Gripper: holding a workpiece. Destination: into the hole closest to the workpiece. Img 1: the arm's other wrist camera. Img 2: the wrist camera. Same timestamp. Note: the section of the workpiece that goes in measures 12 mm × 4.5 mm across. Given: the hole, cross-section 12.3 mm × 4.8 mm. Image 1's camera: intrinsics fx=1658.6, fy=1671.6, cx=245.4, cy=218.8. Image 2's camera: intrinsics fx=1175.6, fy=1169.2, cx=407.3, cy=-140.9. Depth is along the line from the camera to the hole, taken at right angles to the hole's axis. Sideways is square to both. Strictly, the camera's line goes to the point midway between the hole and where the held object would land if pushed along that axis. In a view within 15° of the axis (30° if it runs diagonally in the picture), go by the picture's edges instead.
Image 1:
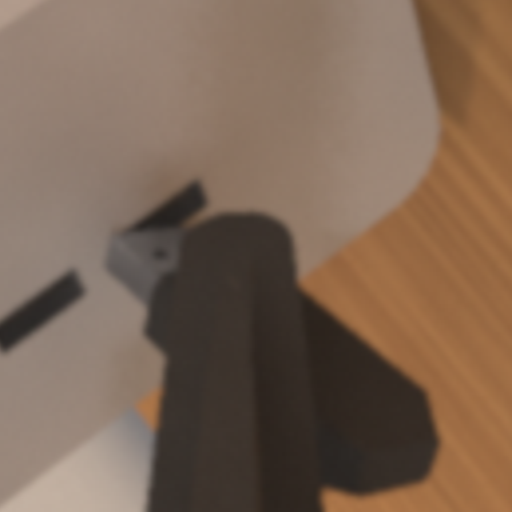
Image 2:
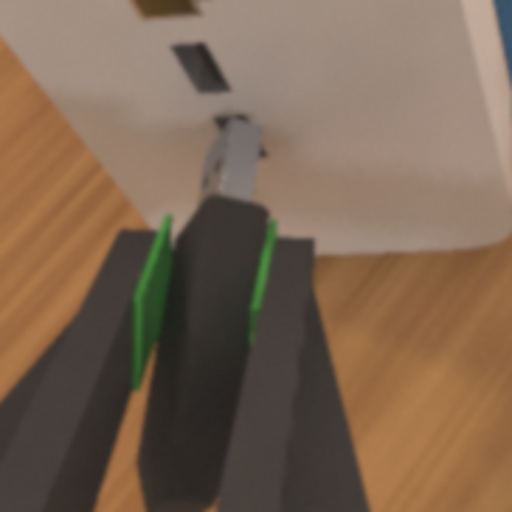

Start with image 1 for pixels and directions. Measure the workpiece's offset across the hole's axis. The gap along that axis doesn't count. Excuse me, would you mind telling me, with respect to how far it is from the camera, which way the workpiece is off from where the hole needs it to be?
Too near the camera

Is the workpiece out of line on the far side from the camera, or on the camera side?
On the camera side, 1.5 mm.

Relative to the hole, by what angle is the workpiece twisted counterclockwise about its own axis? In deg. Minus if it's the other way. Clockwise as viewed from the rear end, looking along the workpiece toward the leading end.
-35

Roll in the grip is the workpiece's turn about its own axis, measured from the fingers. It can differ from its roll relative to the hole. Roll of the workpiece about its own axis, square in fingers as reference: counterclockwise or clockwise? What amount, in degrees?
22 deg clockwise
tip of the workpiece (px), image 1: [148, 246]
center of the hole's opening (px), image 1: [163, 220]
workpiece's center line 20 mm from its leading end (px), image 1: [247, 333]
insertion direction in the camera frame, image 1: [-0.57, -0.46, 0.68]
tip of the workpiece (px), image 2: [233, 139]
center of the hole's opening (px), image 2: [240, 137]
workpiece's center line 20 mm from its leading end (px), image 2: [212, 282]
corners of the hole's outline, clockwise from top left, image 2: [211, 116], [245, 114], [268, 157], [236, 159]
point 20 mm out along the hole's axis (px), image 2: [221, 276]
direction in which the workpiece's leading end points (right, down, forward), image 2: [0.03, -0.75, 0.66]
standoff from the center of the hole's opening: 2.4 mm
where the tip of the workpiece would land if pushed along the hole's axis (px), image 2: [235, 124]
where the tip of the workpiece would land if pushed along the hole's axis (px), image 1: [138, 236]

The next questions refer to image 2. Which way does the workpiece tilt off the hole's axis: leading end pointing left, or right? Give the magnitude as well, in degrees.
0 deg

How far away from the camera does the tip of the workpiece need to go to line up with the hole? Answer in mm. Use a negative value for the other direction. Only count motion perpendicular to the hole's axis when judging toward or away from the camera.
3.6
